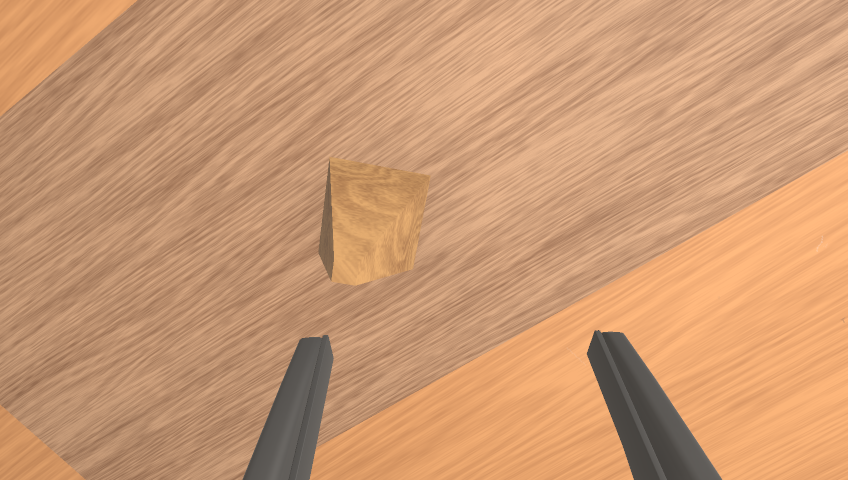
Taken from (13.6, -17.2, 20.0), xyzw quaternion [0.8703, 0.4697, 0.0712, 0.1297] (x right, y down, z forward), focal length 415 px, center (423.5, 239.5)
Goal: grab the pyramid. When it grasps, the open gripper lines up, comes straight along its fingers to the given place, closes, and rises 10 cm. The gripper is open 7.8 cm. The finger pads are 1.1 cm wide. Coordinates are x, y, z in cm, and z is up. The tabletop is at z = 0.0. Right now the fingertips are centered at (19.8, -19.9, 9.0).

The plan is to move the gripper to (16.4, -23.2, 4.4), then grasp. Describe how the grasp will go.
It's held firmly, and lifts cleanly.

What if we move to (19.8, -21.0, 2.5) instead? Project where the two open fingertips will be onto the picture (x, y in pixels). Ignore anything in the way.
(342, 281) and (513, 278)

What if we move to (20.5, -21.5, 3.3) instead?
(338, 306) and (514, 303)

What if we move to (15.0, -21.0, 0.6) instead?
(287, 187) and (453, 184)

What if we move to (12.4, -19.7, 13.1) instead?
(7, 141) and (491, 132)

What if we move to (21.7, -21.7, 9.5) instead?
(316, 431) and (571, 426)

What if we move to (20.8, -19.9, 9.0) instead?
(351, 370) and (604, 365)

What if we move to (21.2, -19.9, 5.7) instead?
(370, 327) and (573, 323)

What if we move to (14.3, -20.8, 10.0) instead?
(158, 224) and (471, 218)
